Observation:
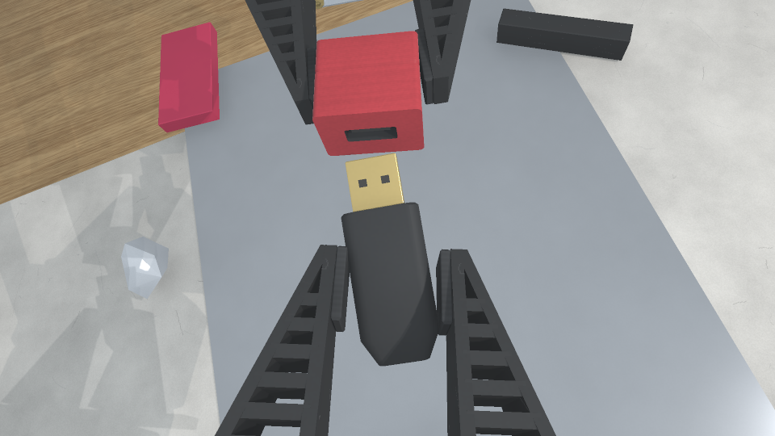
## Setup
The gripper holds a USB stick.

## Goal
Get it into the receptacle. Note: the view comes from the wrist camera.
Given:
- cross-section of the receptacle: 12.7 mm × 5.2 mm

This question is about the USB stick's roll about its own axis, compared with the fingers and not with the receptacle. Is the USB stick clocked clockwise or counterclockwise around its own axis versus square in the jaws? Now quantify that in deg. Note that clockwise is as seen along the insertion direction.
Counterclockwise, 4.4°
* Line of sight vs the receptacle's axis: 57.2°
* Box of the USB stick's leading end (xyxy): [344, 152, 396, 165]
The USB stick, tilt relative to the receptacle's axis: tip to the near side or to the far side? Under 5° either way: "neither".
Near side
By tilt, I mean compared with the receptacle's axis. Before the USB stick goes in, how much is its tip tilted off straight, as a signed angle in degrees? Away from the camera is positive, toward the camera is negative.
-18.0°
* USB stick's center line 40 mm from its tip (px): [399, 328]
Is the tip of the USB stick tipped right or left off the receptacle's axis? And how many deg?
Left, 9.0°
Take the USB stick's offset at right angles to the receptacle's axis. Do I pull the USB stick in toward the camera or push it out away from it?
Push it out away from the camera, 1.7 mm.
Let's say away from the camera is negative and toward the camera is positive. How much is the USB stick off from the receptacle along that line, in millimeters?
+1.7 mm
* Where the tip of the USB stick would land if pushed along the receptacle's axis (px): [371, 130]
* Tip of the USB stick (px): [371, 158]
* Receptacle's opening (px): [371, 134]
